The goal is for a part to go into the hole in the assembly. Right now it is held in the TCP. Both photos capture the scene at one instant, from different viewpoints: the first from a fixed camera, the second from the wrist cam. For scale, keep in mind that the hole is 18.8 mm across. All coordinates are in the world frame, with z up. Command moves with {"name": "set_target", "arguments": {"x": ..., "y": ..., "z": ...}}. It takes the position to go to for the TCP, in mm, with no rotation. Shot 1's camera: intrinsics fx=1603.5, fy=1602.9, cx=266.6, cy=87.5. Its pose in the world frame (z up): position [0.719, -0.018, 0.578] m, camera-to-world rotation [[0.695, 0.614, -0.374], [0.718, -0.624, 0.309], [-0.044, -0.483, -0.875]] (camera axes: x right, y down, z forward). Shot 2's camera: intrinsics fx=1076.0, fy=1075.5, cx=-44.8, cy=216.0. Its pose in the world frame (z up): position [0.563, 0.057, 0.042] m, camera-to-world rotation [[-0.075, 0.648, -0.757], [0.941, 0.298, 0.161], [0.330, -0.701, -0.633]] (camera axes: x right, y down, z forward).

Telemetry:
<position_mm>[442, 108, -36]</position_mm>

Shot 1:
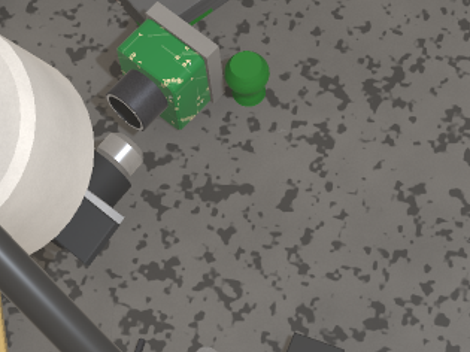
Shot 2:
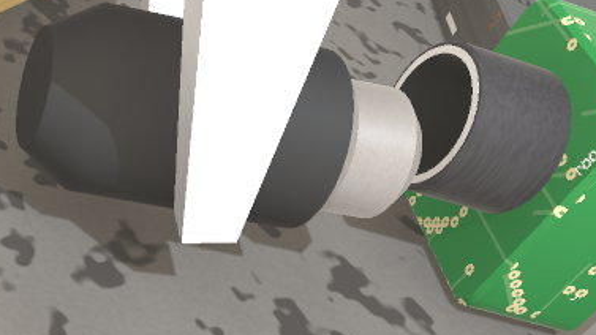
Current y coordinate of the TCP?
108
